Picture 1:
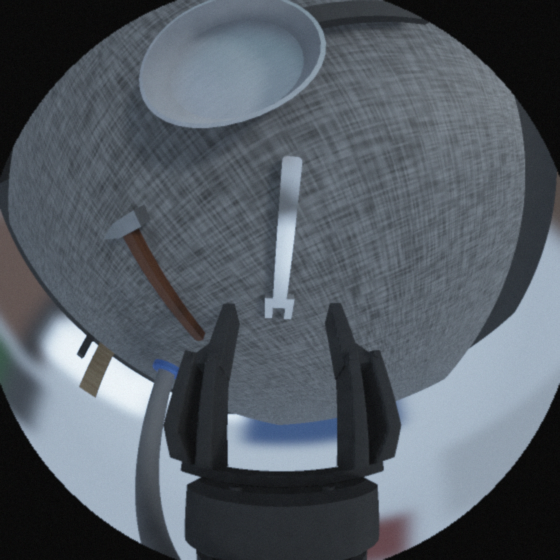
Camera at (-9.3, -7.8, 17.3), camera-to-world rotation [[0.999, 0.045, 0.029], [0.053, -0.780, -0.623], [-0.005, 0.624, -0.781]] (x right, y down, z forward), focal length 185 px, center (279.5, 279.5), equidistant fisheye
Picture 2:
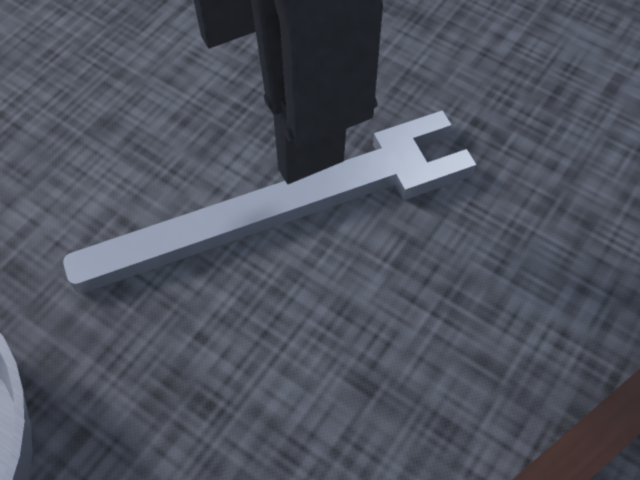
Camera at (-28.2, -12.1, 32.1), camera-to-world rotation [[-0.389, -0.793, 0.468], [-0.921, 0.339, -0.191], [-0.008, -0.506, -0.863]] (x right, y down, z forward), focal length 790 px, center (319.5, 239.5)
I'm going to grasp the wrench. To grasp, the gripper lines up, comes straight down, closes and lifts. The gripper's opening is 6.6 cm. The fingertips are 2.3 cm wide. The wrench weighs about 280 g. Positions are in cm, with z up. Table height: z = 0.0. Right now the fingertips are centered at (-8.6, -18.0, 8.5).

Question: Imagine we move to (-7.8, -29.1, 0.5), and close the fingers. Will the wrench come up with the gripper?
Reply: No.

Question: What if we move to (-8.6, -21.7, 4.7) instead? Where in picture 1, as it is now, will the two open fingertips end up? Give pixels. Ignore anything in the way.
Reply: (247, 309) and (312, 309)

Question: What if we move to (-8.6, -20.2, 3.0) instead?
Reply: (248, 287) and (312, 287)
